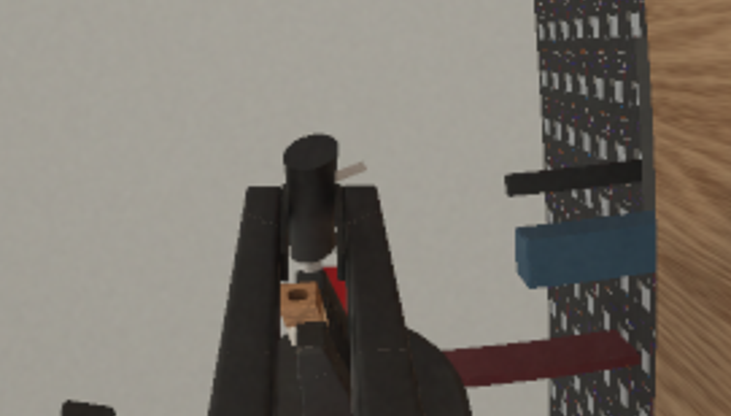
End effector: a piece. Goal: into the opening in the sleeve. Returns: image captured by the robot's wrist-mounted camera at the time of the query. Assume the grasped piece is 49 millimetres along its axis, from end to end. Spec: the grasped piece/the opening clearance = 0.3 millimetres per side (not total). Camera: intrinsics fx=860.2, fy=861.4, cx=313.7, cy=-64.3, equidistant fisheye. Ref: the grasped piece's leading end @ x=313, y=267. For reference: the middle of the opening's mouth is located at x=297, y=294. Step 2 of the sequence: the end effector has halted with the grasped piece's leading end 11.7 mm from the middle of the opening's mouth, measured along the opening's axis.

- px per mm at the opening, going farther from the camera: 3.7
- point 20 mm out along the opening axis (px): x=284, y=254
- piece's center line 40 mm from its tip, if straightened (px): x=285, y=167
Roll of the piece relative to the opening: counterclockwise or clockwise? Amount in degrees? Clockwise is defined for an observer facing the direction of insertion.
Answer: Hard to tell from this view: somewhere between 5.0 deg counterclockwise and 43.0 deg counterclockwise. I'd look again from closer, or from another side.
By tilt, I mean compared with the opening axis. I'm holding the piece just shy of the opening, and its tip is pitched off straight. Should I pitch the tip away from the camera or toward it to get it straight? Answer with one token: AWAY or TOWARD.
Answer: TOWARD
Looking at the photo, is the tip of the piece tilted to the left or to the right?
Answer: To the left.
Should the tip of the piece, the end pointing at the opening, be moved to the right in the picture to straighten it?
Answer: Yes
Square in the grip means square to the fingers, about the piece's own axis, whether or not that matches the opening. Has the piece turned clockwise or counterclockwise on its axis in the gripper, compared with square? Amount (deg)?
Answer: Can't tell exactly from this view: somewhere between 6.0 deg clockwise and 32.0 deg counterclockwise. A closer look or another angle would help.
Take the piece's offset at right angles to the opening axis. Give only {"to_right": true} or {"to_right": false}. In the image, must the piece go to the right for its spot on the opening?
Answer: {"to_right": false}
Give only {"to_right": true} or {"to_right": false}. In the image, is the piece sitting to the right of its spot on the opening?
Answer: {"to_right": true}
